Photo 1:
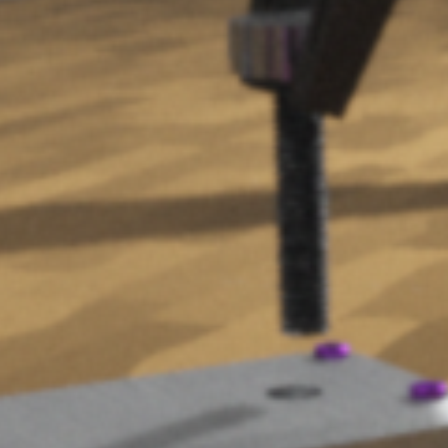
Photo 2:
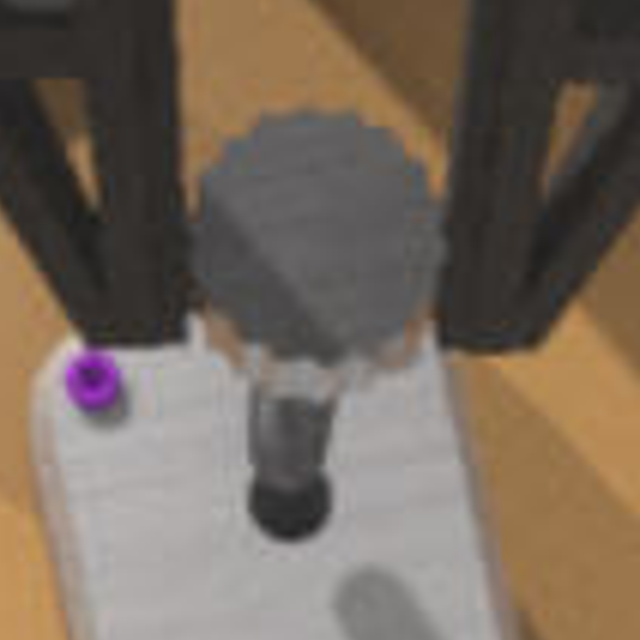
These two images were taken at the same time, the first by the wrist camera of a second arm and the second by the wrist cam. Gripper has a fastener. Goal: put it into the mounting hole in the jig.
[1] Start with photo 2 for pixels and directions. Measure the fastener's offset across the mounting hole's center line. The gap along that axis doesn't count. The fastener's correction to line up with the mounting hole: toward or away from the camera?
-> Toward

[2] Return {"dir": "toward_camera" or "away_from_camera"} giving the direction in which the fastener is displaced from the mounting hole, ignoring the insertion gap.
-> {"dir": "away_from_camera"}

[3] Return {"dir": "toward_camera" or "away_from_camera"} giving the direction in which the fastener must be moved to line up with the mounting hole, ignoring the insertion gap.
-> {"dir": "toward_camera"}

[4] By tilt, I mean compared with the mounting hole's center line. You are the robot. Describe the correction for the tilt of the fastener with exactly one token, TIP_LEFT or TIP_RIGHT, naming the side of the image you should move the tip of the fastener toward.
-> TIP_RIGHT

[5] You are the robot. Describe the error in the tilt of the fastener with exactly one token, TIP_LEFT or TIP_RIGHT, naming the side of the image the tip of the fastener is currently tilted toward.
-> TIP_LEFT

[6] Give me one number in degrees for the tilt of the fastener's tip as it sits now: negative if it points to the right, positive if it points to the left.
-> +2°
